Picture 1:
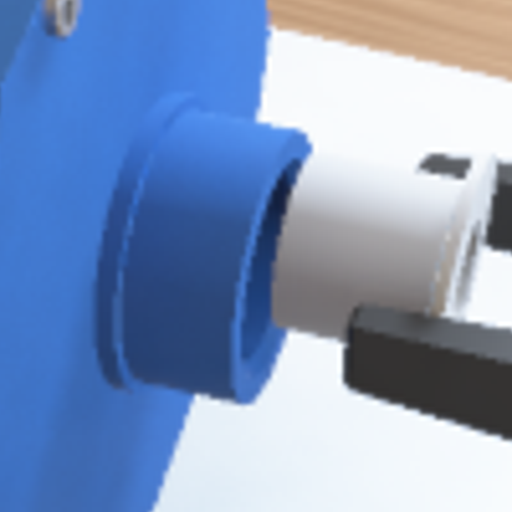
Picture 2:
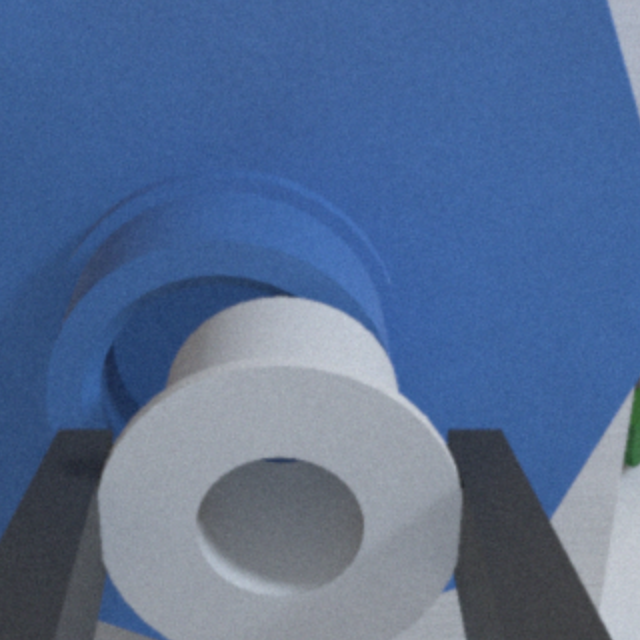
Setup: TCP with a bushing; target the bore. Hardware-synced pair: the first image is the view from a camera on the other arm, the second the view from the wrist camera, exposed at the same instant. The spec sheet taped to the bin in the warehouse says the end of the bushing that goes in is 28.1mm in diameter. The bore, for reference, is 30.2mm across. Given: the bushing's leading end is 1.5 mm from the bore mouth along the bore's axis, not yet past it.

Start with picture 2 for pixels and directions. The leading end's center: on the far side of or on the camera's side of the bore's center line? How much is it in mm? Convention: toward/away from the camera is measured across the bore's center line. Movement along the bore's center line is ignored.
1.4 mm to the camera's side
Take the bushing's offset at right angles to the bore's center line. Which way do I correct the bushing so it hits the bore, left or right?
left
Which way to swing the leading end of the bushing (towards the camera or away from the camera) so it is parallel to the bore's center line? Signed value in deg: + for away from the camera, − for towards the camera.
1
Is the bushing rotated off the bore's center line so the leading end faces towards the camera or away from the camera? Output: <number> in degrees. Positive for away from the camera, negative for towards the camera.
-1
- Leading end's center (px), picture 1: (299,239)
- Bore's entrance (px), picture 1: (275,269)
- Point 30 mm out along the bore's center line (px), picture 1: (469,309)
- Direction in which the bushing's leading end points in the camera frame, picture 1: [-0.94, -0.24, 0.23]
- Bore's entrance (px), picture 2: (220,404)
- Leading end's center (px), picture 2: (281,402)
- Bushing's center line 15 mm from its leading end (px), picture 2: (280,469)
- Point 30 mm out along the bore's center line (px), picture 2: (208,544)
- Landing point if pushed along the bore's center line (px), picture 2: (281,396)
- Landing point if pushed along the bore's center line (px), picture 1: (289,237)
